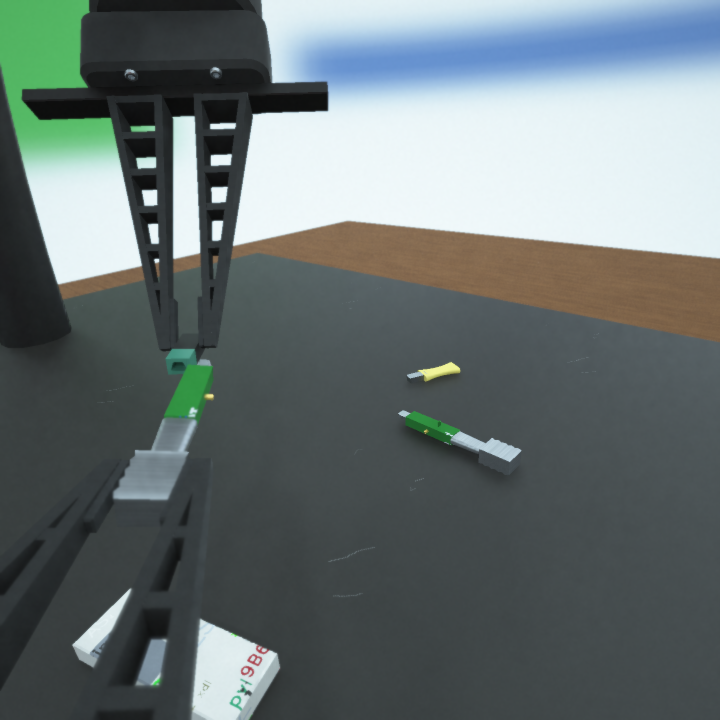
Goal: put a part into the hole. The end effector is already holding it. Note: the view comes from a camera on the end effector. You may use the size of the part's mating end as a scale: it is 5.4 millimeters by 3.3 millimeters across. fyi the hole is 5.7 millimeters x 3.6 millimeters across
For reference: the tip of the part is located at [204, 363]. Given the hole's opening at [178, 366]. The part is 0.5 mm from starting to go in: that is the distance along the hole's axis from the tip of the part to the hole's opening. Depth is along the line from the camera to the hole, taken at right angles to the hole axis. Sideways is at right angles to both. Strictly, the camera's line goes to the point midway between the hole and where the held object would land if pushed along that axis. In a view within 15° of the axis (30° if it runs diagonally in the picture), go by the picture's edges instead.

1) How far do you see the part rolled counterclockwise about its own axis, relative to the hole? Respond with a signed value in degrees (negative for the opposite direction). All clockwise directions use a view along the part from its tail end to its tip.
-6
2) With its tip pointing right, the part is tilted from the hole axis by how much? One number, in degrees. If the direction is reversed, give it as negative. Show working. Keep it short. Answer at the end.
Tip at [204, 363]
50 mm back along its center line: [171, 444]
If it were straight, that would be at [163, 444]
The difference has a component of 6.9 px right
At about 3.76 px/mm, that's 6.9 / 3.76 = 1.8 mm
Its tail end leans asin(1.8 / 50) = 2° that way, so its tip points left
So: -2
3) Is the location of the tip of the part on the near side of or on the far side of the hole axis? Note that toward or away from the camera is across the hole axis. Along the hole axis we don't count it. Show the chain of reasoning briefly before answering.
Tip at [204, 363], hole at [178, 366]
Gap along the axis ≈ 0.5 mm
Pushed straight in, it lands at [204, 362]
Its miss has a component of 14.9 px to the near side
Scale that way ≈ 2.36 px/mm
Offset = 14.9 / 2.36 = 6.3 mm
So: Near side
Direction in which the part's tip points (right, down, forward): [-0.11, -0.44, 0.89]
